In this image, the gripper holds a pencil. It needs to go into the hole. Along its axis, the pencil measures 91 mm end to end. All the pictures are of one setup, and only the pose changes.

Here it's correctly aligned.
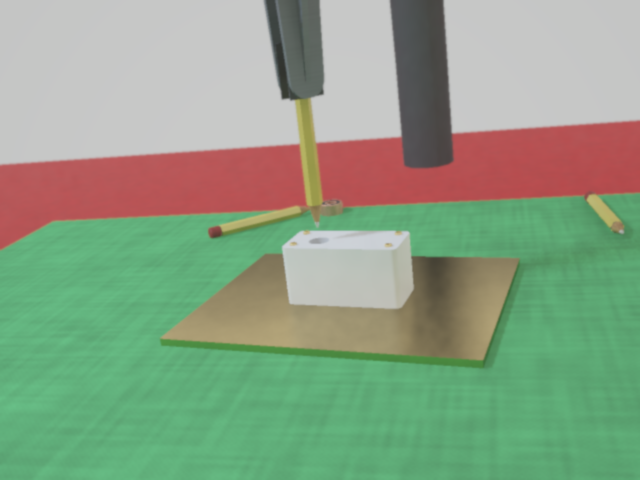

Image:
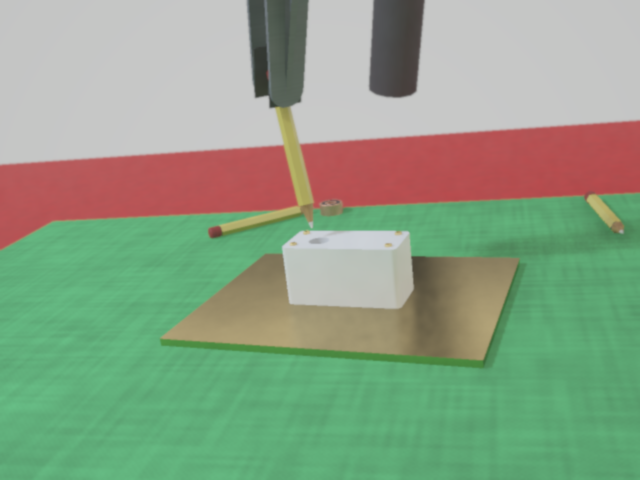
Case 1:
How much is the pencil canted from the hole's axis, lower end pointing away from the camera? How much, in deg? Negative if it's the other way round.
-15.0

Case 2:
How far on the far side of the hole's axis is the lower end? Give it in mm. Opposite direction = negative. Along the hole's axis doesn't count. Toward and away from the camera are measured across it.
+6.1
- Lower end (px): [311, 227]

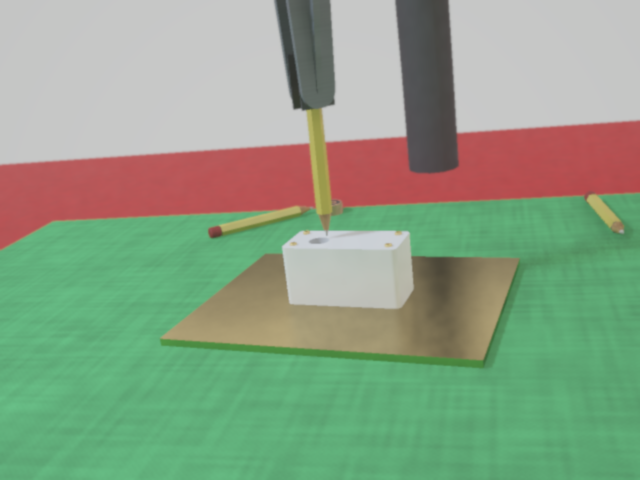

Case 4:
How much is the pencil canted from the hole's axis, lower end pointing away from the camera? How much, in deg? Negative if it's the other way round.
-0.2

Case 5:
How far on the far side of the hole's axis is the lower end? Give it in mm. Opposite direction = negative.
+2.9
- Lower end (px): [326, 235]

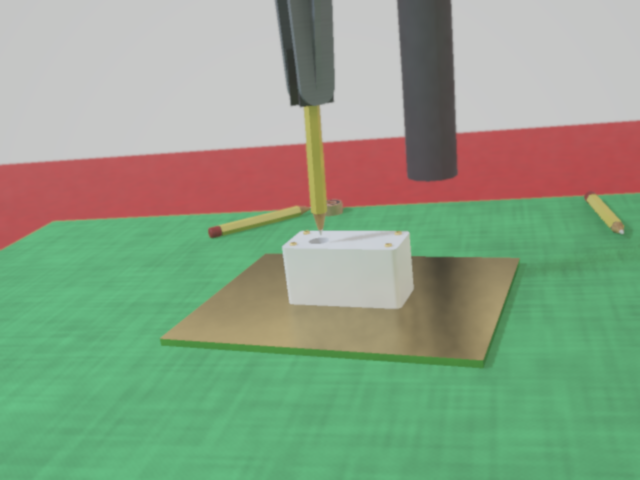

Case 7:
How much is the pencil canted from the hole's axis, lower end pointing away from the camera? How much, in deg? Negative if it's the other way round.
+1.7

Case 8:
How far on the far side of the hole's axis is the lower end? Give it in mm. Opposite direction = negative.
-5.8
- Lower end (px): [320, 235]

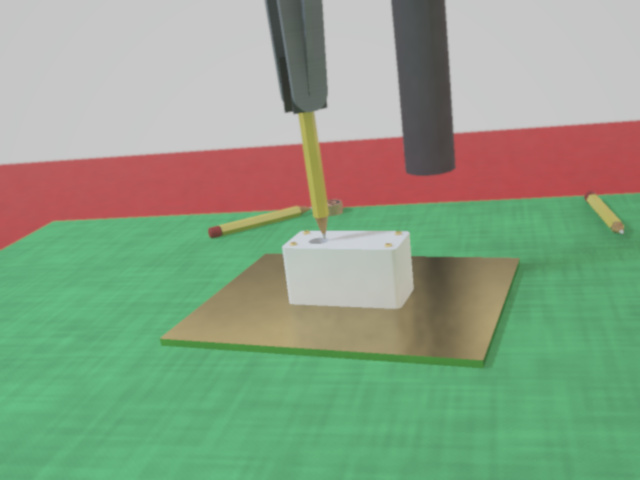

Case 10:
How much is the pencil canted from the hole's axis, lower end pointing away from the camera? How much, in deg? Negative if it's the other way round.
+1.2

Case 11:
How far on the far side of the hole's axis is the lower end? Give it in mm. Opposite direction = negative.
-1.2
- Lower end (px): [324, 238]

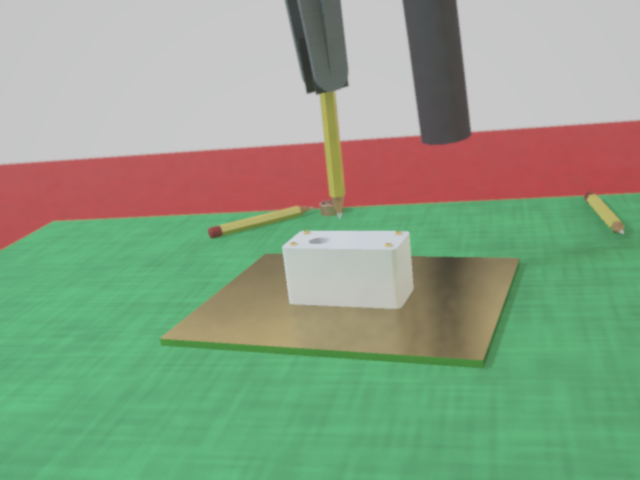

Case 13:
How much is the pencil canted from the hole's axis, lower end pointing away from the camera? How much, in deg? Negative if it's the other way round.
+2.0

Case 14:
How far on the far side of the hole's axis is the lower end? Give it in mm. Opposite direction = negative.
+7.2
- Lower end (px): [339, 218]

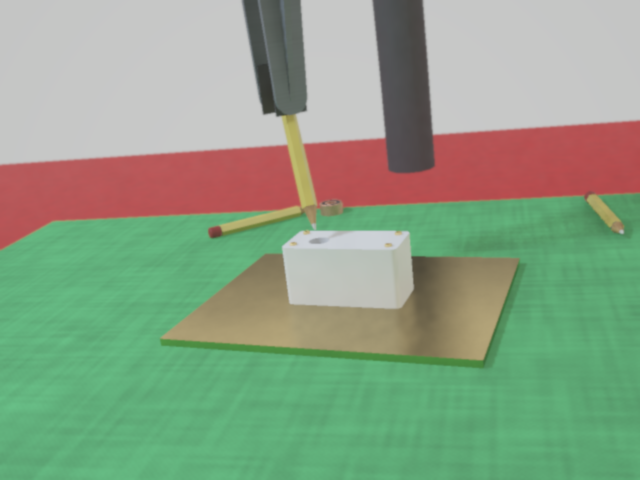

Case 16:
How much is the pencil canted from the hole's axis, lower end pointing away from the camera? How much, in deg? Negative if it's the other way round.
-32.3

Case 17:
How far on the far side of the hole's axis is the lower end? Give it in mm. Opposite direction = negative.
+0.6
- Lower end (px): [315, 229]

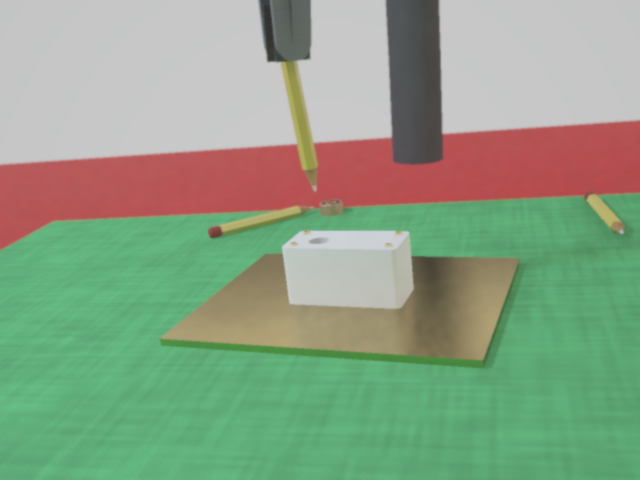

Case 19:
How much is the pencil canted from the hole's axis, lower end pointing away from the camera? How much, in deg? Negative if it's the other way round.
+3.0

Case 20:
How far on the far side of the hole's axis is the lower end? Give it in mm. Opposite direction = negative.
+4.2
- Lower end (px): [315, 191]
